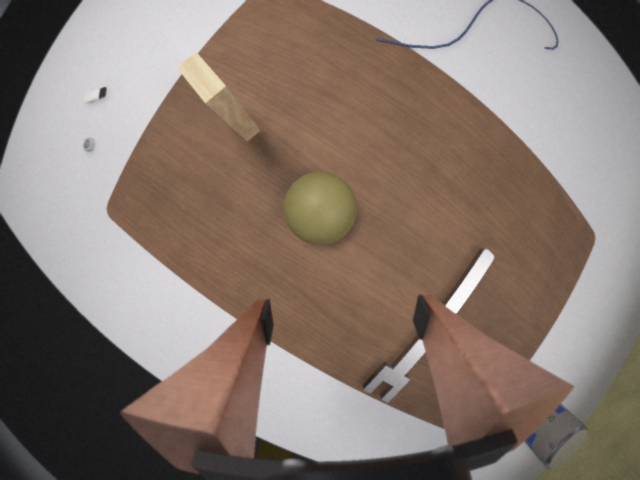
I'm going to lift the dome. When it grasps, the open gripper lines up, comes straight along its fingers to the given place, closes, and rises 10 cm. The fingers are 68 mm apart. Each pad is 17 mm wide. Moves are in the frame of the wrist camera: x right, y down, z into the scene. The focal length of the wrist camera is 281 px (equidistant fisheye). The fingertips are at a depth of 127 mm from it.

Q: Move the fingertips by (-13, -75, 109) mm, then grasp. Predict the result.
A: It slips out of the fingers as they lift.

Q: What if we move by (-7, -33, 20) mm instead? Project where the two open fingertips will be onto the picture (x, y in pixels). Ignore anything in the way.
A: (265, 241) and (392, 239)

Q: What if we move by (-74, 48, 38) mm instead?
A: (180, 359) and (275, 366)
